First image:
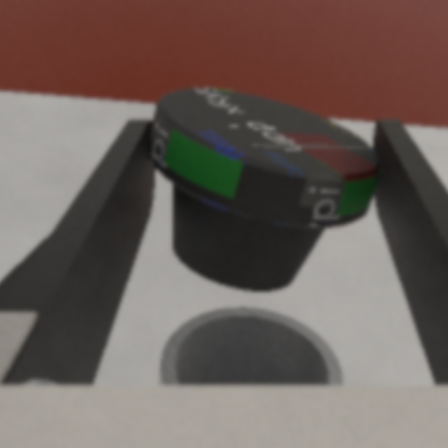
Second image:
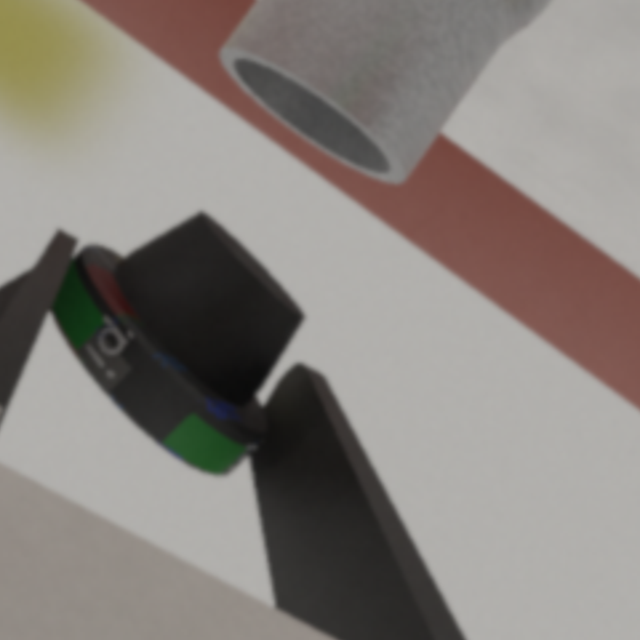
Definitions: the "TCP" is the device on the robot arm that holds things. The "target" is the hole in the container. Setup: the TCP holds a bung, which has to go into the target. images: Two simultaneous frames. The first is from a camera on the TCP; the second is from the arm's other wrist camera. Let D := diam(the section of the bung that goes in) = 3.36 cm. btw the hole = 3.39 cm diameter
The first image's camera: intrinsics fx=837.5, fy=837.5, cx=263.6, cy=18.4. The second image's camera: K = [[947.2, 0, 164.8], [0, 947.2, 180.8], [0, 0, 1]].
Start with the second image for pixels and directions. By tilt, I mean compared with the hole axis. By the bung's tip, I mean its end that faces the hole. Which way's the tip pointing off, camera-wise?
Toward the camera.
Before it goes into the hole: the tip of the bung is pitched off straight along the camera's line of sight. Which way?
Toward the lens
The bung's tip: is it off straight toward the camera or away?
Toward, by 8°.
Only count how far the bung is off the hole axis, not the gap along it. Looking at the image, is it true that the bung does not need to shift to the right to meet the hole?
Yes
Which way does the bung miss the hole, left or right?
right
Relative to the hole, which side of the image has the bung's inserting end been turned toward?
Right
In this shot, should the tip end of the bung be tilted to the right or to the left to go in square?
It should be tilted to the left.
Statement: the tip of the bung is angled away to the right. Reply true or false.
true
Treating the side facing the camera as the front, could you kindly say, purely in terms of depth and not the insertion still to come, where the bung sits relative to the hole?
Behind it
